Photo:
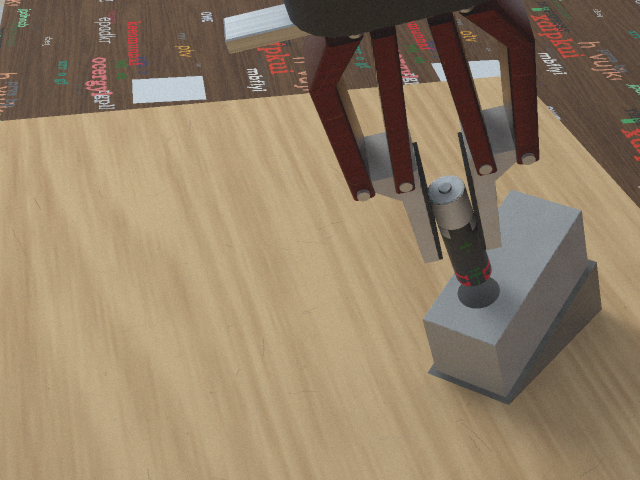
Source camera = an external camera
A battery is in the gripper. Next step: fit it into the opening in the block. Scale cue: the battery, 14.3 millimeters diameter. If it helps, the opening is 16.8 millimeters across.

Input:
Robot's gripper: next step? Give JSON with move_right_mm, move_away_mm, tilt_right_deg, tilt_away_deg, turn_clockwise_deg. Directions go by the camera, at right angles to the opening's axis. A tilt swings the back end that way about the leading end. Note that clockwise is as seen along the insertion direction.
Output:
{"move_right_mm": 0.2, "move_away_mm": -4.6, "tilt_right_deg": 4, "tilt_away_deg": 1, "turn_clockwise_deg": 0}
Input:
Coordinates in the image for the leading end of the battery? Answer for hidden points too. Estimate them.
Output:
[474, 272]
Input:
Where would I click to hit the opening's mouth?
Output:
[478, 291]
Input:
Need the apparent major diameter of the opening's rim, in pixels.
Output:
43 px
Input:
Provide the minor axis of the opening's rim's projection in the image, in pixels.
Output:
33 px
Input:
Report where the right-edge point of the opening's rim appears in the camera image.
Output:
[499, 287]
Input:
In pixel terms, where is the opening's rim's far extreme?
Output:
[475, 275]
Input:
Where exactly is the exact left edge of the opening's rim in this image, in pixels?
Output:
[457, 296]
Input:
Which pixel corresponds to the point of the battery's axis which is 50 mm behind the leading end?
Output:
[445, 189]
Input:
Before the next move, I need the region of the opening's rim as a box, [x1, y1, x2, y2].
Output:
[457, 275, 499, 308]
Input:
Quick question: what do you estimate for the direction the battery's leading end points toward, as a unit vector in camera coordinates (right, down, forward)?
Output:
[0.29, 0.63, 0.72]
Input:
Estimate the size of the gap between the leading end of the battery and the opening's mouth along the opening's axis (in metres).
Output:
0.0067 m
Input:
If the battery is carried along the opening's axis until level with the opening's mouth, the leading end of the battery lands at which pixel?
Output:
[476, 283]
